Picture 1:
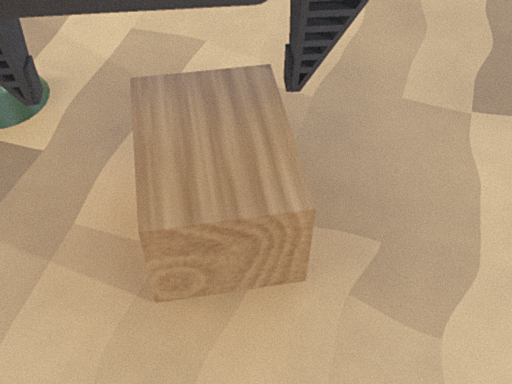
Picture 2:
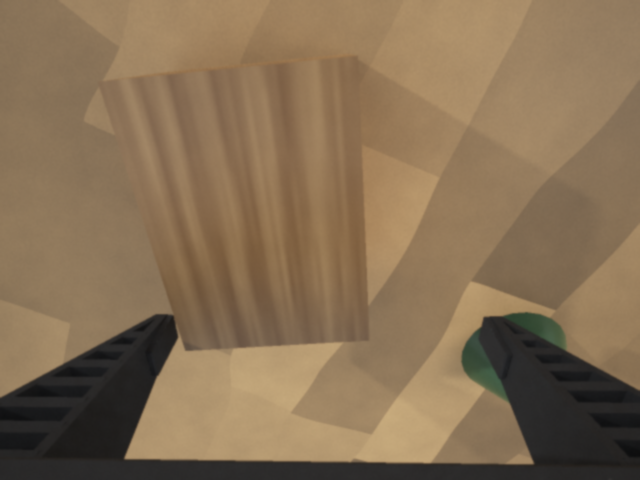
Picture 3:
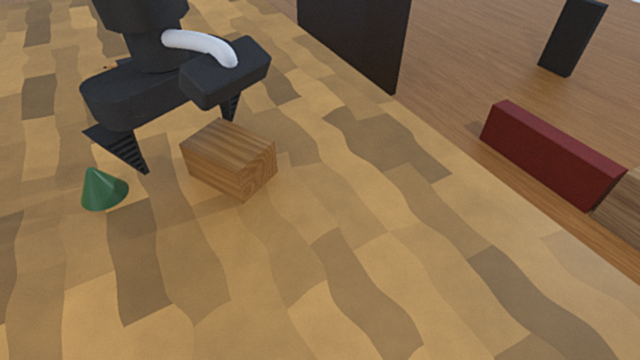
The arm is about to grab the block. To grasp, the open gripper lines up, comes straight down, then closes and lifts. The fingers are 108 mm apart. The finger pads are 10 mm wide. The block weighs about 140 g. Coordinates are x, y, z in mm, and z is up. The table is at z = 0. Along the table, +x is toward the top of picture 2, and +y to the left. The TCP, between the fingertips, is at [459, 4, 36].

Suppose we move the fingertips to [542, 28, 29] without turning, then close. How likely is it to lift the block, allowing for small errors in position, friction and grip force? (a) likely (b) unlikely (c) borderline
a
